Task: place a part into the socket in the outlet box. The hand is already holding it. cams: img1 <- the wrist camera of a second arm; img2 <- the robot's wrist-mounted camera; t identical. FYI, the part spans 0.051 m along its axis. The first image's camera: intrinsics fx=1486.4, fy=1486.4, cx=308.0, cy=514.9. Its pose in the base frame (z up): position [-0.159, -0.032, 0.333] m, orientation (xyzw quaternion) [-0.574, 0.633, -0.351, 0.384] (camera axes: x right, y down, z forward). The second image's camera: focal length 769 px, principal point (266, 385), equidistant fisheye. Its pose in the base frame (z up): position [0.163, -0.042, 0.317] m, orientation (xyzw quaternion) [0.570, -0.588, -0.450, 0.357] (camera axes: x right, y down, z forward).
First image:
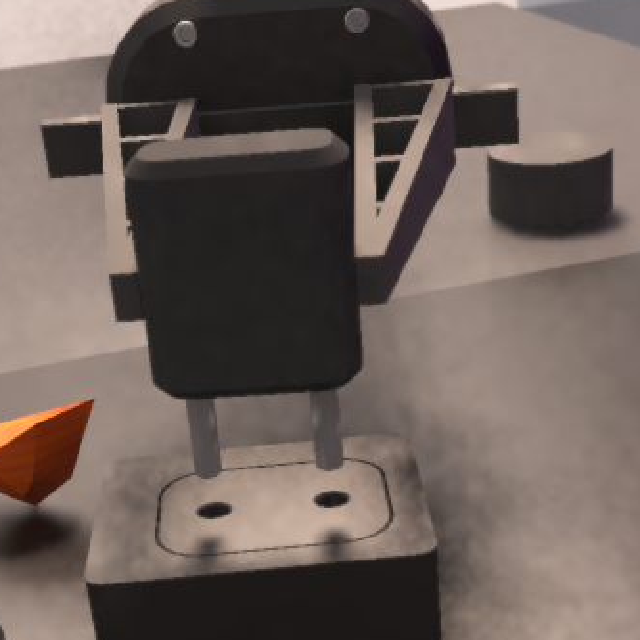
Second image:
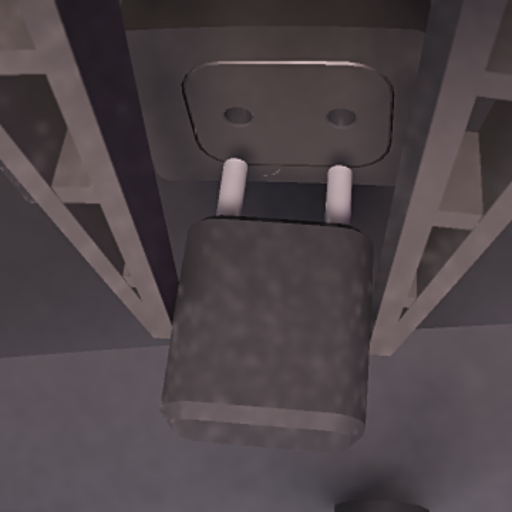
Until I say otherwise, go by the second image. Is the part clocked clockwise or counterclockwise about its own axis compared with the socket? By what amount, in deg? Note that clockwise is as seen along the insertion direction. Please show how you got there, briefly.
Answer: Across its tip, its midline runs from (224, 162) to (351, 171)
Matched to the socket, that would run from (225, 165) to (351, 168)
So it's rolled about 4° clockwise
So: clockwise, 4°

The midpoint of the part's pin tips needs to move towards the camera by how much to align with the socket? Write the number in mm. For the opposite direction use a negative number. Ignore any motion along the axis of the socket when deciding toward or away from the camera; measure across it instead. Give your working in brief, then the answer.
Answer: The second image: tip at (288, 166), socket at (289, 117)
The first image: tip at (269, 470), socket at (273, 504)
Let g be the gap along the axis, d the offset away from the second image's camera, and s the offset to the right in the second image
s ≈ 0.6 mm
In the second image it looks 9.0 mm out along the axis: 0.77 g + 0.64 d = 9.0
In the first image it looks 5.4 mm out along the axis: 0.89 g - 0.45 d - 0.07 s = 5.4
Solving: g = 8.2 mm, d = 4.2 mm
So: 4.2

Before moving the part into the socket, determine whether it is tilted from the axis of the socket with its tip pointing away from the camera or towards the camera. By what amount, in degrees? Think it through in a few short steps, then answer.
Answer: If it were straight, the part would be seen about 54° from end-on
It's seen about 54° from end-on
Its rear end leans 54 - 54 = 0°
So: 0°

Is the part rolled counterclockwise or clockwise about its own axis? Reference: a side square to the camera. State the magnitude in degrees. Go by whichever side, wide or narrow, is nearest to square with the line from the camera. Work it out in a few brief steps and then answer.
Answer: Across its tip, its midline runs from (224, 162) to (351, 171)
Square to the camera, that would run from (224, 160) to (351, 173)
So it's rolled about 3° counterclockwise
So: counterclockwise, 3°
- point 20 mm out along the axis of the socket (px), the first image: (261, 390)
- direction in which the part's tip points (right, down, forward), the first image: [0.08, 0.88, 0.46]
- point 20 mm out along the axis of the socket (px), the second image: (280, 207)
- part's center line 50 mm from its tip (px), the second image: (261, 431)
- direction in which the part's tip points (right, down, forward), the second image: [0.09, -0.94, 0.34]
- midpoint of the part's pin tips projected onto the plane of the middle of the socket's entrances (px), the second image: (291, 132)
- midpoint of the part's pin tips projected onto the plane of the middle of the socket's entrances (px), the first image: (274, 516)

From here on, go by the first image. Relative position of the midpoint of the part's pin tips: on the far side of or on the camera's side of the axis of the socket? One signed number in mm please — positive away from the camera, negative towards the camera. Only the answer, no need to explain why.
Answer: -4.2
